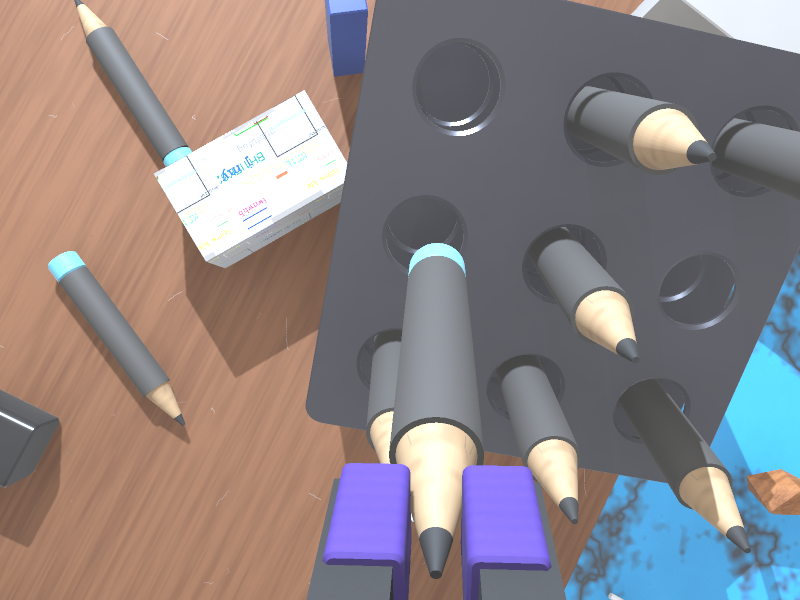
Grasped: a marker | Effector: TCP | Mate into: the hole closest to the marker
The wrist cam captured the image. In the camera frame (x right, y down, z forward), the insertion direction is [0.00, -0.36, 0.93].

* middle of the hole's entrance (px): [424, 237]
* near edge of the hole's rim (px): [419, 199]
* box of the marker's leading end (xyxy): [413, 245, 461, 289]
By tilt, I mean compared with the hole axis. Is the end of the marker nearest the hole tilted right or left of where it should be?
right
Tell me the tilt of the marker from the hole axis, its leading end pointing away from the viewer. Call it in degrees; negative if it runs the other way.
-3
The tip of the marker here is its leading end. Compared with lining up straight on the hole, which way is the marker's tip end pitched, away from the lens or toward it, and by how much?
Toward the lens, 3°
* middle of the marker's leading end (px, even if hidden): [437, 267]
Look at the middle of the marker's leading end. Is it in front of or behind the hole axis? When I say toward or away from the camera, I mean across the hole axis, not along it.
behind
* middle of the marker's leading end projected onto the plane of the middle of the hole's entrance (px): [434, 253]
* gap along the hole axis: 13.2 mm
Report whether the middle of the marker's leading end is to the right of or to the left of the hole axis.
right
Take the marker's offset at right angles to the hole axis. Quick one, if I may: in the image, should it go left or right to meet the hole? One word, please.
left
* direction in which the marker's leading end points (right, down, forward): [0.05, -0.42, 0.91]
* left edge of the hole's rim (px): [386, 243]
